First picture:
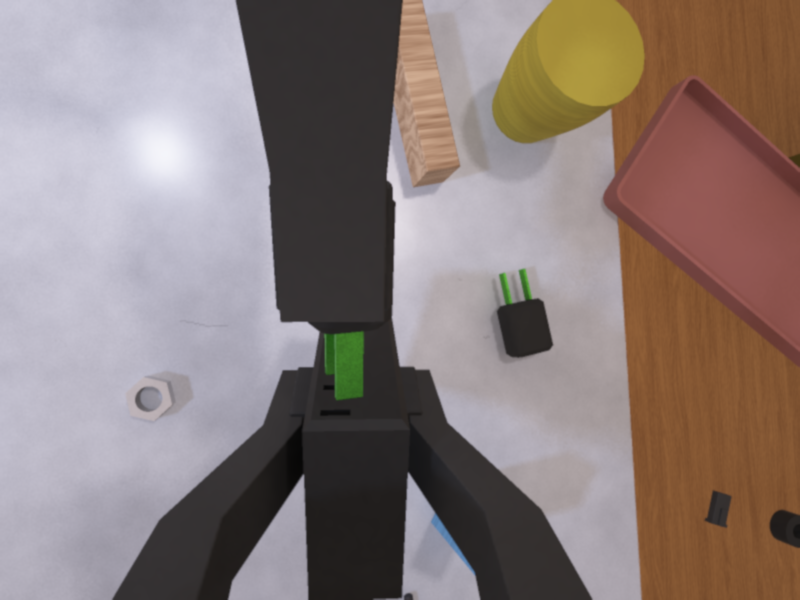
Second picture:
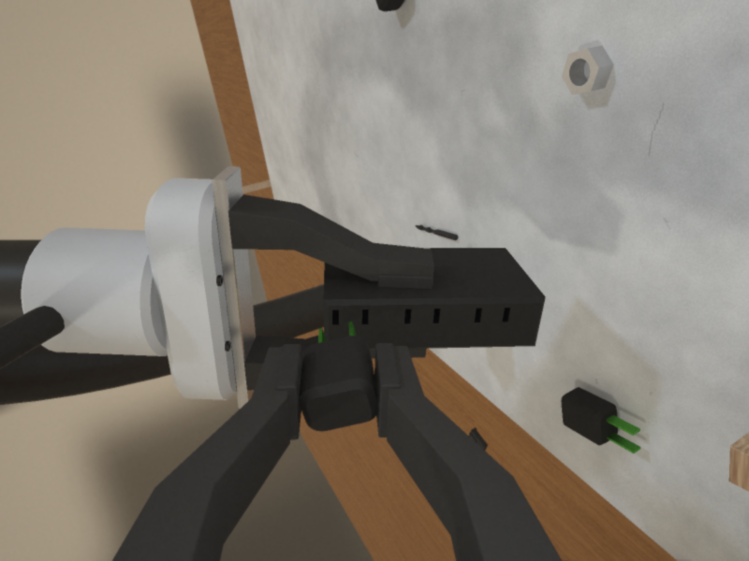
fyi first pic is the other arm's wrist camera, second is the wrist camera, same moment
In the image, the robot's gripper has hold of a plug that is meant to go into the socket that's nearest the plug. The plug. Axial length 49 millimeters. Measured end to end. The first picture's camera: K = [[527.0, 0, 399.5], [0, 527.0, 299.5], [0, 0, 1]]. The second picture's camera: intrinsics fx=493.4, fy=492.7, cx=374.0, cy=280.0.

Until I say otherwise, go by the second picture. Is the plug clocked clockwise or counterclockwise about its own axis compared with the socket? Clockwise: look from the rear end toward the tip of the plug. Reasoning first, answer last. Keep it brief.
Across its tip, its midline runs from (320, 334) to (353, 327)
Matched to the socket, that would run from (320, 331) to (354, 330)
So it's rolled about 14° counterclockwise
Final answer: Counterclockwise
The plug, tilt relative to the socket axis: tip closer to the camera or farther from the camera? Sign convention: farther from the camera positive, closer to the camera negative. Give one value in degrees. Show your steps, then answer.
Tip at (337, 330)
30 mm back along its center line: (338, 375)
If it were straight, that would be at (338, 375)
The difference has a component of 0.0 px farther from the camera
At about 2.22 px/mm, that's 0.0 / 2.22 = 0.0 mm
Its rear end leans asin(0.0 / 30) = 0° that way
Final answer: 0
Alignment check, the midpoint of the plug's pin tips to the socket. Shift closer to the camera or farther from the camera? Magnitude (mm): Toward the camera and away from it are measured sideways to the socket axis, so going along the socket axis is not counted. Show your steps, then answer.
The second picture: tip at (337, 330), socket at (350, 317)
The first picture: tip at (343, 385), socket at (336, 399)
Let g be the gap along the axis, d the offset away from the second picture's camera, and s the offset to the right in the second picture
s ≈ -5.9 mm
In the second picture it looks 5.2 mm out along the axis: 0.52 g + 0.86 d + 0.02 s = 5.2
In the first picture it looks 3.4 mm out along the axis: 0.86 g + 0.51 s = 3.4
Solving: g = 7.5 mm, d = 1.7 mm
Final answer: 1.7 mm closer
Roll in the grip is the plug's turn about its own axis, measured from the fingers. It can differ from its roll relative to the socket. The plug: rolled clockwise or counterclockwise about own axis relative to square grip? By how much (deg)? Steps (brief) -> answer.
Across its tip, its midline runs from (320, 334) to (353, 327)
Square in the fingers, that would run from (320, 331) to (354, 330)
So it's rolled about 14° counterclockwise
Final answer: 14° counterclockwise
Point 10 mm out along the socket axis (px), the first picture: (336, 365)
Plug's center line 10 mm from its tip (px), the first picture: (343, 348)
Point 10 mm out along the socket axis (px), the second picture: (351, 329)
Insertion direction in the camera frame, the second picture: [-0.08, -0.45, 0.89]
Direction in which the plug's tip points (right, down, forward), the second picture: [-0.08, -0.45, 0.89]
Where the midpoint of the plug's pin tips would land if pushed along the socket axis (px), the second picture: (337, 321)
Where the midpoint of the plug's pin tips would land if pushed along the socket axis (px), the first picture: (343, 411)
